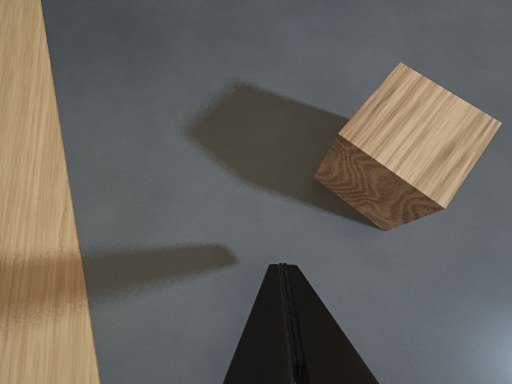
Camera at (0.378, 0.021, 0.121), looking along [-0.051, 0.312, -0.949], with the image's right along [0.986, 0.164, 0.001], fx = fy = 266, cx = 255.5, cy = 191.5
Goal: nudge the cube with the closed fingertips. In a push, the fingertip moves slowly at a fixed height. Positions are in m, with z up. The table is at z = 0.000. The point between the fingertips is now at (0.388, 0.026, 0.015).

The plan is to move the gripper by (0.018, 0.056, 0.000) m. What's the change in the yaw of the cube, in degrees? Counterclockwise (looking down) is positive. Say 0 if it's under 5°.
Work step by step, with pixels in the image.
The push goes from (282, 270) to (340, 147).
In the image, it goes mostly up.
The center of mass is at (392, 154). Projected to the push's height, it's at (386, 159).
The push's line passes left of the center of mass.
Pushing up, left of the center of mass, turns it clockwise.
Answer: -25
